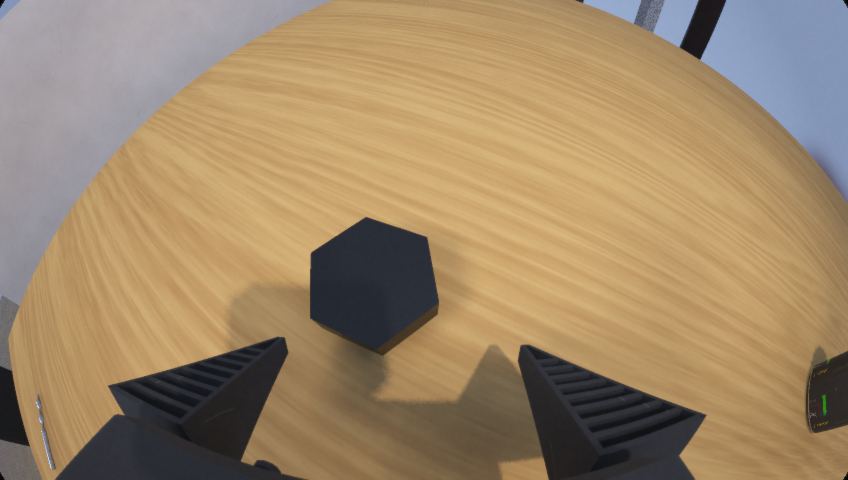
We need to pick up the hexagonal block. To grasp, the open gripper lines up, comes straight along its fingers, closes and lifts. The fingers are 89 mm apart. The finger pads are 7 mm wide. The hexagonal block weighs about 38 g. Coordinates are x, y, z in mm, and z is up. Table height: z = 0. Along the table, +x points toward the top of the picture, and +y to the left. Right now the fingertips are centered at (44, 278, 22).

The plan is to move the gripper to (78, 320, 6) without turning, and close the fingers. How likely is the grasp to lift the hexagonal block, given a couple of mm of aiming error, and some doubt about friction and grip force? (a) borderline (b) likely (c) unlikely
c

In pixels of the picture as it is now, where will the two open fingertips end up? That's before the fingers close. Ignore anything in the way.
(239, 278) and (408, 287)

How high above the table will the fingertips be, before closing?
6 mm
